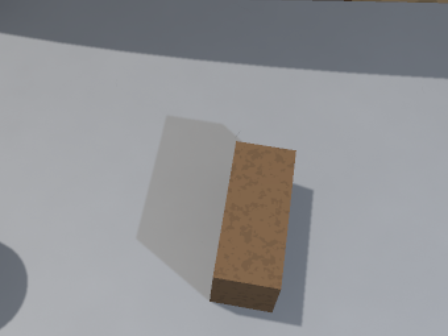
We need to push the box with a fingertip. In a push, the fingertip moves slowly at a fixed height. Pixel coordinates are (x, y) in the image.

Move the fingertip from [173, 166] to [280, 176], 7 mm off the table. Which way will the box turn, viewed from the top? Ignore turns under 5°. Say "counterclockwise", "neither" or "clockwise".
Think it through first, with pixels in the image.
In the image, it goes mostly right.
The center of mass is at [253, 224]. Projected to the push's height, it's at [251, 232].
The push's line passes above the center of mass.
Pushing right, above the center of mass, turns it clockwise.
Answer: clockwise
